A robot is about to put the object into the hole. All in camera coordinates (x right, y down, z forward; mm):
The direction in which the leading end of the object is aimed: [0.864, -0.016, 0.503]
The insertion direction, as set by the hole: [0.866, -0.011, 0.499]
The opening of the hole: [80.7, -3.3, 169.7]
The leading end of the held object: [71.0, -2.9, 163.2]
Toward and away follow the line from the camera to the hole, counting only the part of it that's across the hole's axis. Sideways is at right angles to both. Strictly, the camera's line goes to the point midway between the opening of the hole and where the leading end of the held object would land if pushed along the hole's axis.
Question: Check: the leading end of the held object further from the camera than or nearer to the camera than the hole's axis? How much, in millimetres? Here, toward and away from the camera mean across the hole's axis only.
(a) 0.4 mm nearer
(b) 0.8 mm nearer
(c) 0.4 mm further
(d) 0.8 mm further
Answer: b
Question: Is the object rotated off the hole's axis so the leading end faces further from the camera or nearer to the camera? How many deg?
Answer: further, 0.3°
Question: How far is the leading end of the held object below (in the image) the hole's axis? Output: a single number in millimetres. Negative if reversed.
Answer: 0.2
